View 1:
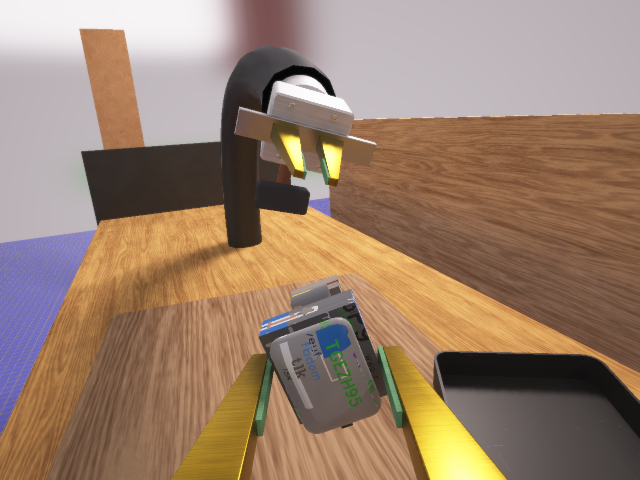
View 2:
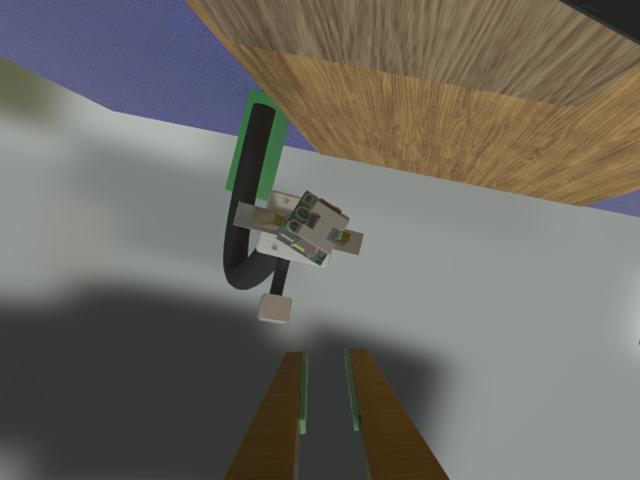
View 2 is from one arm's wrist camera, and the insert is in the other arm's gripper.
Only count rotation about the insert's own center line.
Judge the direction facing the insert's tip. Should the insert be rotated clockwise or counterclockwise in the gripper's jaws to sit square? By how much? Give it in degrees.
18 degrees counterclockwise

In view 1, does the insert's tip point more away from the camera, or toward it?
away

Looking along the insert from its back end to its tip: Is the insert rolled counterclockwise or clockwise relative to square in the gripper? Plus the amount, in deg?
18 degrees counterclockwise

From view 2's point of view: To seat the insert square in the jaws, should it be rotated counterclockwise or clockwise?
counterclockwise
